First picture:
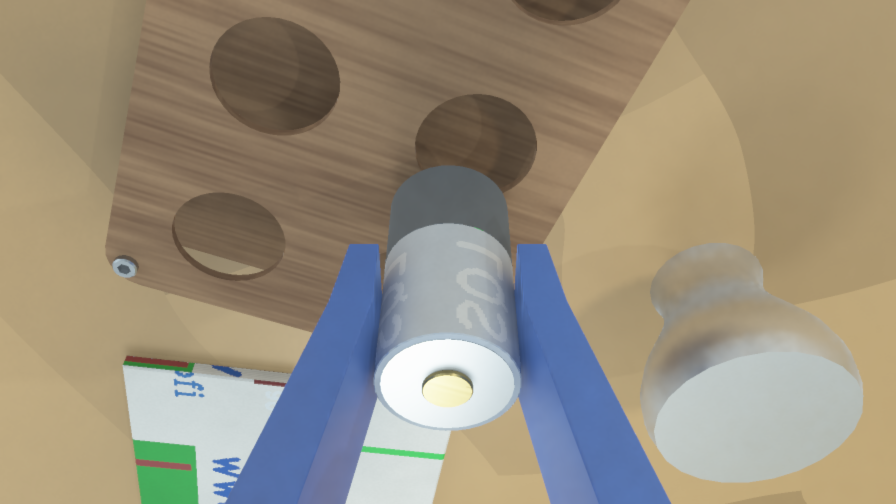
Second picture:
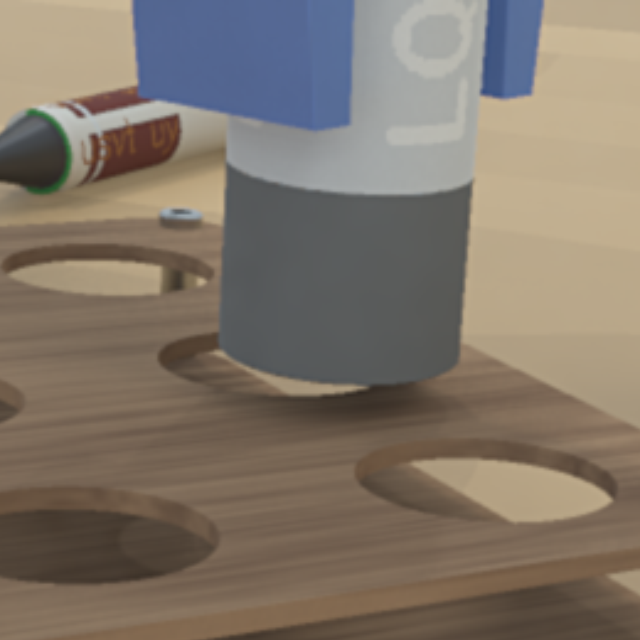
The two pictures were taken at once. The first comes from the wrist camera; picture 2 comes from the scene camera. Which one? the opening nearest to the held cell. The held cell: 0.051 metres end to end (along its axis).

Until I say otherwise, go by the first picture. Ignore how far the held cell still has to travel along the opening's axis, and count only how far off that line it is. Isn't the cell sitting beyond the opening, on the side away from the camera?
Yes
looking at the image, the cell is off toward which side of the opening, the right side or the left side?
the left side
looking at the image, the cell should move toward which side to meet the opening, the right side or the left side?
the right side
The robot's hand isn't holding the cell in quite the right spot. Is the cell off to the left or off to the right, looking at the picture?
It's off to the left.
